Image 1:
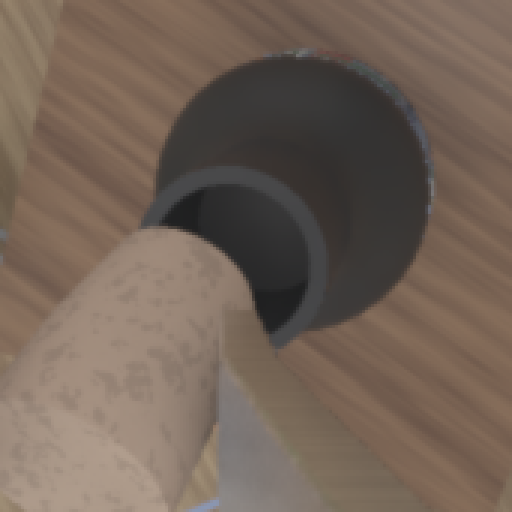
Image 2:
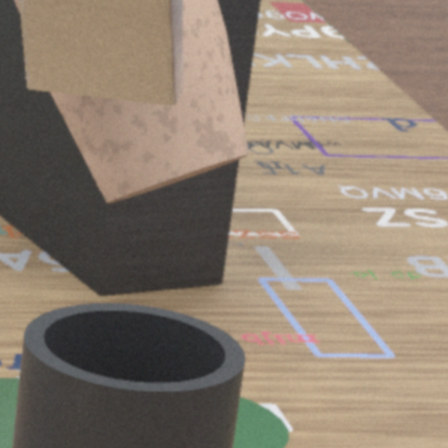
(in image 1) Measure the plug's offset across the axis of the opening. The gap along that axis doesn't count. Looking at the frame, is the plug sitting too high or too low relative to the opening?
Too high
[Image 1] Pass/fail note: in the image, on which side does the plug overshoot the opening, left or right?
Left
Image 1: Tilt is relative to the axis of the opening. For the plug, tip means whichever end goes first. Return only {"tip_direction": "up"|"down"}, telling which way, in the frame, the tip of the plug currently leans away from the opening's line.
{"tip_direction": "up"}
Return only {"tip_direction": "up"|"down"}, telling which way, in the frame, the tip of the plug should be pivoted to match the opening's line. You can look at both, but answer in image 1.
{"tip_direction": "down"}
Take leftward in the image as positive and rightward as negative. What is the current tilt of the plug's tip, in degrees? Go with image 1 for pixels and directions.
-13°
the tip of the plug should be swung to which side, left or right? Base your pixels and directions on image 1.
left
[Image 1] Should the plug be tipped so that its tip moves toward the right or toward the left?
Its tip should move toward the left.
